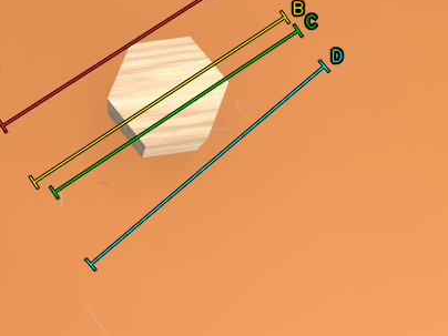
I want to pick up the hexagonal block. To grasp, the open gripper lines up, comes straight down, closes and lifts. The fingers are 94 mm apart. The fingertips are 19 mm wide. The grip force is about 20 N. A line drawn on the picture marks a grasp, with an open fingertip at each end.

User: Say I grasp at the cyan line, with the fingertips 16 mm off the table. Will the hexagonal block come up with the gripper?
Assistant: No.
